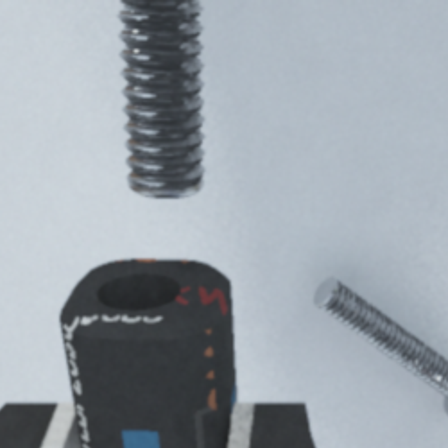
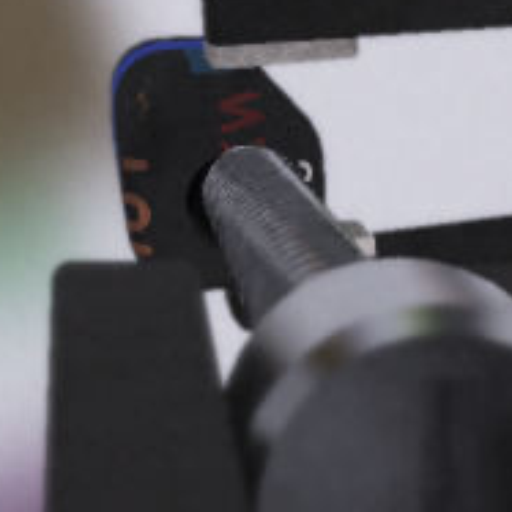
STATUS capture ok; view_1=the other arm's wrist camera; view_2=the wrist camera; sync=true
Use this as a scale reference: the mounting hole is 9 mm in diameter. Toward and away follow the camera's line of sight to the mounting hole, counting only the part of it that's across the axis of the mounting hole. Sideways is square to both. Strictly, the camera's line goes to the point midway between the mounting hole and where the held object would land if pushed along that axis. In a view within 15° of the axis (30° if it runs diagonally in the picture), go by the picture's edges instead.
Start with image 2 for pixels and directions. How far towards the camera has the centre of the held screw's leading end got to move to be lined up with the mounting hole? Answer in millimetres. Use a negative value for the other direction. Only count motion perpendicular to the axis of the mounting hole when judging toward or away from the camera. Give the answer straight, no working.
-3.6
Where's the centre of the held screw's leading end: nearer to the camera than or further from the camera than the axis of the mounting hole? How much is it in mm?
nearer, 3.6 mm
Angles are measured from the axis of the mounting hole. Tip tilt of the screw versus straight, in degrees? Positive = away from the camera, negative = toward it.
+3°
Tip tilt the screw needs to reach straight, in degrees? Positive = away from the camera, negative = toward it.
-3°
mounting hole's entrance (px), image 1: (139, 291)
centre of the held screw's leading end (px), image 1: (166, 186)
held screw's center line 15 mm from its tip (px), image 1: (160, 27)
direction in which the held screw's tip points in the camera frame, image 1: [-0.05, 0.83, 0.55]
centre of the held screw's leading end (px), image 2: (251, 192)
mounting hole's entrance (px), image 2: (236, 203)
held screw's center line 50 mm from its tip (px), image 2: (401, 447)
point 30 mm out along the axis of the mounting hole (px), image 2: (295, 324)
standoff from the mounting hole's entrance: 11.6 mm
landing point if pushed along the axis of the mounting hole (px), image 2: (233, 158)
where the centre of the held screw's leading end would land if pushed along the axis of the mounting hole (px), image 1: (175, 291)
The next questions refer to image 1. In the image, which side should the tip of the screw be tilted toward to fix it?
Right
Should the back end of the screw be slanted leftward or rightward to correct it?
It should be slanted leftward.
